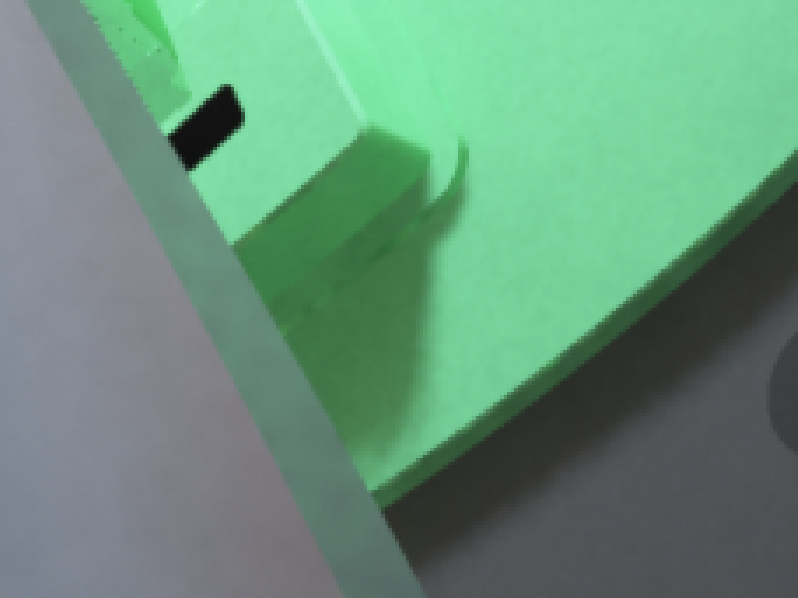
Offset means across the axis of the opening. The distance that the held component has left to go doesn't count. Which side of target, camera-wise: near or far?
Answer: Near.
